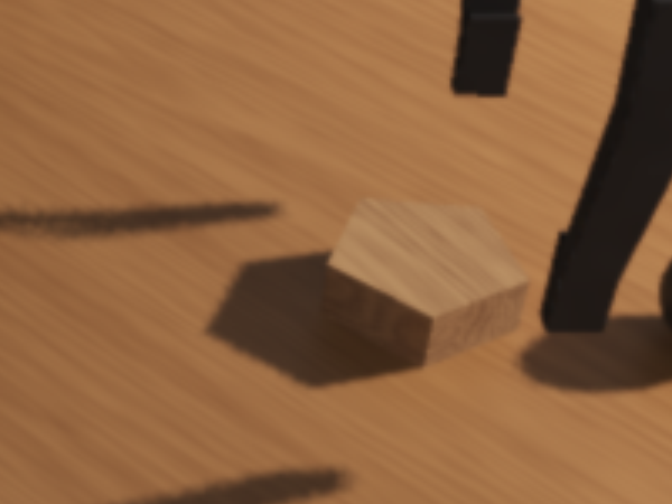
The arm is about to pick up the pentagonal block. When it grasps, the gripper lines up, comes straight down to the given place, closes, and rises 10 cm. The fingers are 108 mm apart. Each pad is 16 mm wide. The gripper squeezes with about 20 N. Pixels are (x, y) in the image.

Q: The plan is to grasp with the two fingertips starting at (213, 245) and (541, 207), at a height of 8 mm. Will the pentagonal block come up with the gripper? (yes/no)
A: no
